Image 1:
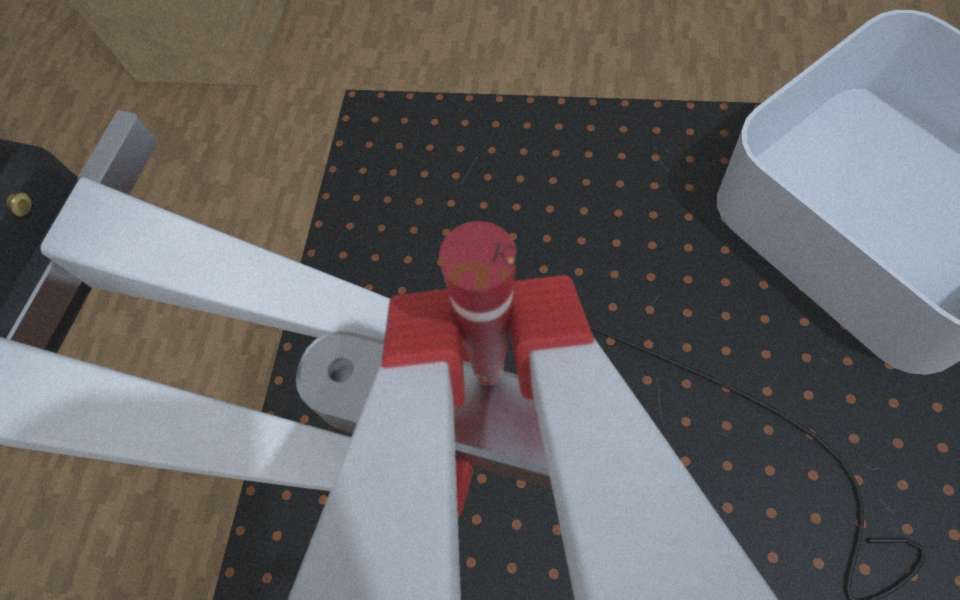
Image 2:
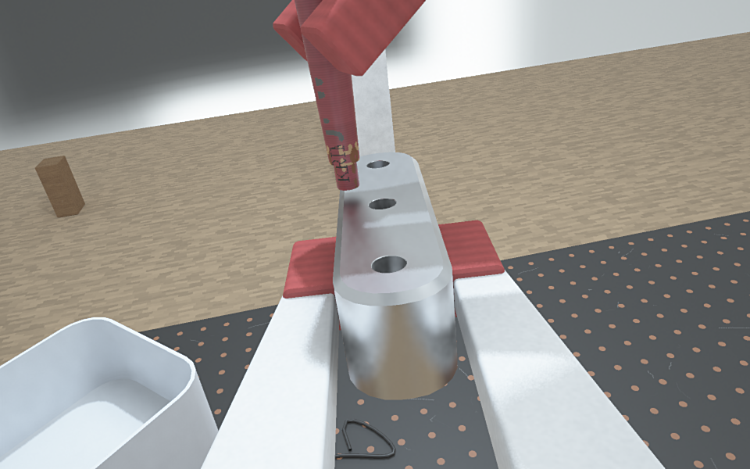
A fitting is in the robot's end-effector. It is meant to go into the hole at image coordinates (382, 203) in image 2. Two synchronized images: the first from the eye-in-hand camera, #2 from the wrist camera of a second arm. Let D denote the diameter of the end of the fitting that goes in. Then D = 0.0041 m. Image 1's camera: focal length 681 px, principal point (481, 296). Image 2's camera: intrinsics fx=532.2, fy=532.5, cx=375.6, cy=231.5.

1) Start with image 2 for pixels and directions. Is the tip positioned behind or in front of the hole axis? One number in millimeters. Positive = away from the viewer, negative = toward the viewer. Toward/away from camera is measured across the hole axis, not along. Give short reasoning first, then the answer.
Image 2: tip at (348, 186), hole at (382, 203)
Image 1: tip at (488, 374), hole at (449, 398)
Let g be the gap along the axis, d the offset away from image 2's camera, and s the offset to the right in image 2
s ≈ -5.4 mm
In image 2 it looks 3.7 mm out along the axis: 0.92 g + 0.39 d + 0.01 s = 3.7
In image 1 it looks 8.0 mm across the axis (right is positive): 0.83 d - 0.55 s = 8.0
Solving: g = 1.5 mm, d = 6.1 mm
So: 6.1
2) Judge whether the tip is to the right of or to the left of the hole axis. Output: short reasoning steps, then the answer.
Tip at (348, 186), hole at (382, 203)
Gap along the axis ≈ 1.6 mm
Pushed straight in, it lands at (349, 194)
Its miss has a component of 31.1 px to the left
Scale that way ≈ 5.77 px/mm
Offset = 31.1 / 5.77 = 5.4 mm
So: Left
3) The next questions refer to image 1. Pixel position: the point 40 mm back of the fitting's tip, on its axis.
(480, 280)
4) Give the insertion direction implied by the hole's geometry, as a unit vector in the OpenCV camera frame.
[0.05, 0.39, 0.92]
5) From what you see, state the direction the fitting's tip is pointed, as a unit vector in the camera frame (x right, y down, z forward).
[0.04, 0.40, 0.92]
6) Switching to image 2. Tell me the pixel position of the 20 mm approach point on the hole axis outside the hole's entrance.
(367, 82)
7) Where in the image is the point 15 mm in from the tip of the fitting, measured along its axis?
(335, 101)
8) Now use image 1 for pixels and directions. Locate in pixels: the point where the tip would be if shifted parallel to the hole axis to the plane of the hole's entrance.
(489, 377)
